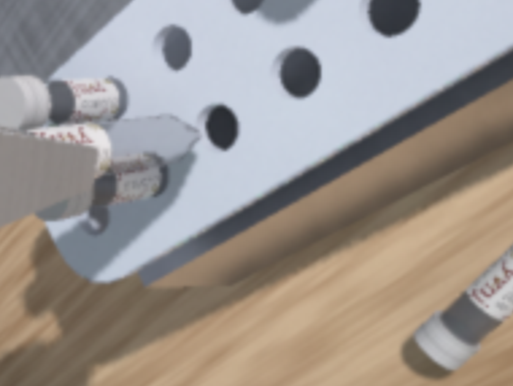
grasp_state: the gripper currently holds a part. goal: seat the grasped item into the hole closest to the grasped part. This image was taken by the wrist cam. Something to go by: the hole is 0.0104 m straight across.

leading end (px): x=196, y=135
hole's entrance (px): x=216, y=128
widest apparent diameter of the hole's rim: 49 px
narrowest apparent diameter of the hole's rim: 43 px
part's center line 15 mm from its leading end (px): x=148, y=142
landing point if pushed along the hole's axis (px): x=214, y=133
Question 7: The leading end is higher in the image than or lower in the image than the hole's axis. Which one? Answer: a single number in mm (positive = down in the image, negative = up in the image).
1.0
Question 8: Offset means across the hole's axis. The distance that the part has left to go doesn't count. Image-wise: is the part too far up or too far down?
Too far down
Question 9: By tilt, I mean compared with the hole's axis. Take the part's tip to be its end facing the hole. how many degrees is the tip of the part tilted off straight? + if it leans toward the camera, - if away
+5°
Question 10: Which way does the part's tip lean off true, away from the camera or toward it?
Toward
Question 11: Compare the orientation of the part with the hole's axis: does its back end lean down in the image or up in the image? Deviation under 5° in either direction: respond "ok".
ok
